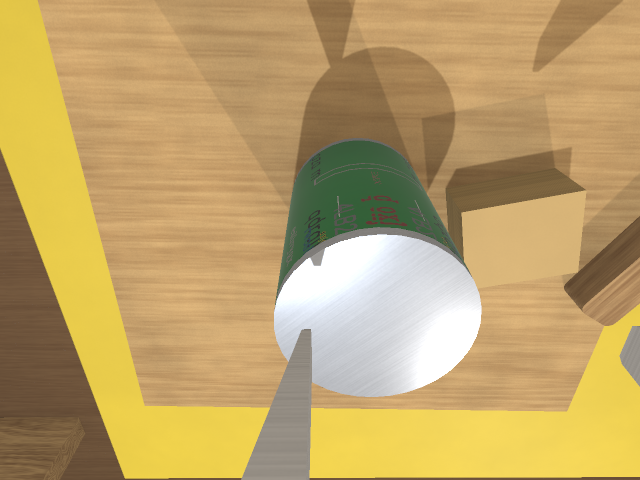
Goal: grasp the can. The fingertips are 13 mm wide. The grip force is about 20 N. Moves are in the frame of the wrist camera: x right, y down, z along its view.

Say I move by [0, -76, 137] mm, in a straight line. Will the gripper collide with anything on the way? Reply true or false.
true

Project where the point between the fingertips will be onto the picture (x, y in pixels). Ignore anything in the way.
[389, 159]
